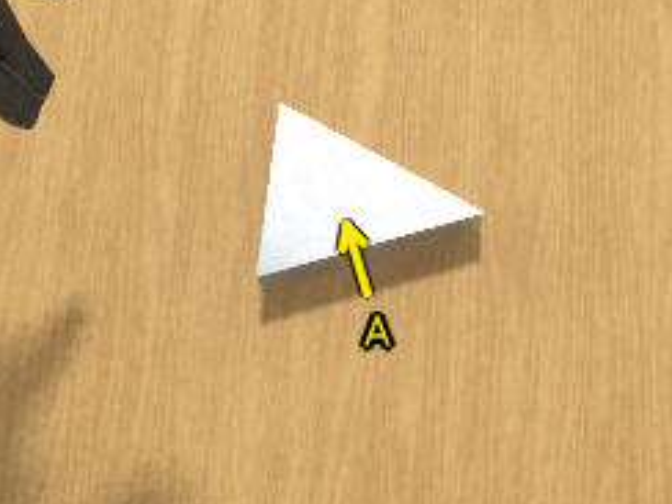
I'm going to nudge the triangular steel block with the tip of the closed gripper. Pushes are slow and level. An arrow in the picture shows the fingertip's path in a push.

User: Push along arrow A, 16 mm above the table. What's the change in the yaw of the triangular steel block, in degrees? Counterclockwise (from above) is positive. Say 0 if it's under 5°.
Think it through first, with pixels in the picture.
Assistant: The push goes from (367, 294) to (346, 225).
In the picture, it goes mostly up.
The center of mass is at (341, 206).
The push's line passes through the center of mass.
Pushing up, through the center of mass, slides it with almost no turn.
Answer: 0
